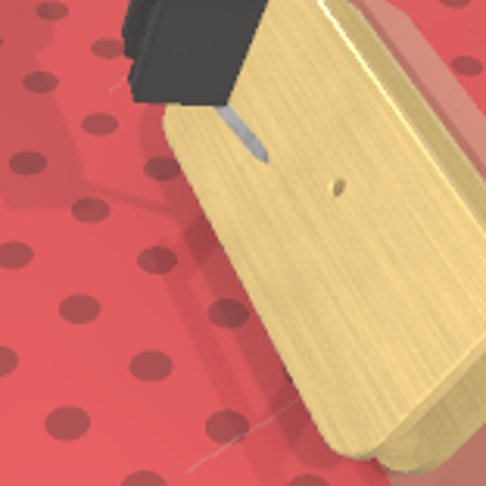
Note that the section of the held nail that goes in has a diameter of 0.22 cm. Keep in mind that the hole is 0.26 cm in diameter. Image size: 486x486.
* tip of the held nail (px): (269, 163)
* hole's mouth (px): (336, 187)
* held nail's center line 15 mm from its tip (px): (227, 113)
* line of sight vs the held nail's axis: 39°
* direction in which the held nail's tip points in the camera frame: [0.38, 0.46, 0.81]
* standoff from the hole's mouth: 9.1 mm
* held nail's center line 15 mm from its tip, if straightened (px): (198, 130)
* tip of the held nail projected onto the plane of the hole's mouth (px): (309, 182)

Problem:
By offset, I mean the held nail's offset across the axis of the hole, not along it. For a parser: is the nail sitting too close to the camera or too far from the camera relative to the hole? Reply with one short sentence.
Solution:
It is too far from the camera.

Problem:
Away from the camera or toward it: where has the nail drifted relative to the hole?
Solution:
Away from it

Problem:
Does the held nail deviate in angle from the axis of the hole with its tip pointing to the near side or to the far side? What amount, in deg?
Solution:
far side, 13°

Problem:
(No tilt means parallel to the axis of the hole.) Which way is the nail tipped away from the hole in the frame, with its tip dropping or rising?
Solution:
dropping

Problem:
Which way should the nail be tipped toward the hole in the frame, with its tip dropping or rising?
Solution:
rising
